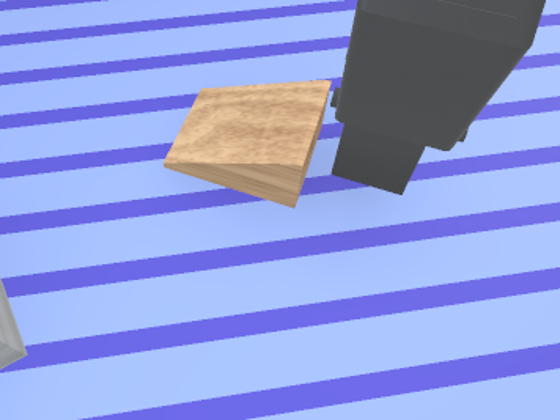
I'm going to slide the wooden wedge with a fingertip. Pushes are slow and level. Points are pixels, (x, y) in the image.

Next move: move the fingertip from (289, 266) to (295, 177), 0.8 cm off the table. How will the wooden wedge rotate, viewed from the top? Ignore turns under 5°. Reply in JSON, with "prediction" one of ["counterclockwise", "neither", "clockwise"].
{"prediction": "counterclockwise"}
